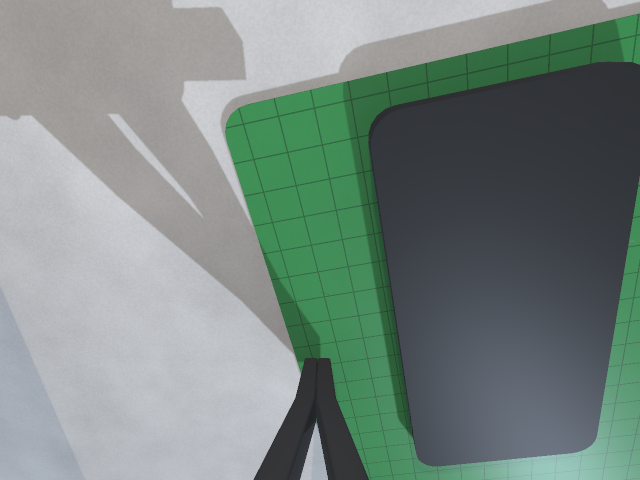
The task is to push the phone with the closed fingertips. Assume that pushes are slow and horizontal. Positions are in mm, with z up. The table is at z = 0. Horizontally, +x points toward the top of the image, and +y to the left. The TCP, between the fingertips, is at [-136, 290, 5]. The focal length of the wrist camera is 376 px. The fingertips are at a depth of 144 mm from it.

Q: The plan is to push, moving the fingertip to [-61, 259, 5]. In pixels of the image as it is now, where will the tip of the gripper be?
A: [423, 181]

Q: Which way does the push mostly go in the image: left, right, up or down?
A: up

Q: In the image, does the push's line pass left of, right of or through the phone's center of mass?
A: Left of it

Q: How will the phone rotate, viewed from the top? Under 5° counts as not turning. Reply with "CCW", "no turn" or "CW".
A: CW

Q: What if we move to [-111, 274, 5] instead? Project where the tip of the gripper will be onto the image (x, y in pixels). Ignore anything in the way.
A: [365, 317]
